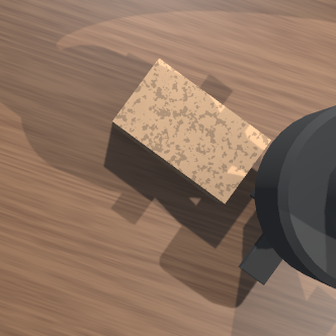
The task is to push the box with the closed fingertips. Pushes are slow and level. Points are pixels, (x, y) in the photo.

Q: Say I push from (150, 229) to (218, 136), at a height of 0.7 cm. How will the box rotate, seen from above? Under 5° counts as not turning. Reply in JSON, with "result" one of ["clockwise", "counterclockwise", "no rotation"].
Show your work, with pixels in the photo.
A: In the photo, it goes mostly up.
The center of mass is at (188, 132).
The push's line passes right of the center of mass.
Pushing up, right of the center of mass, turns it counterclockwise.
Answer: {"result": "counterclockwise"}
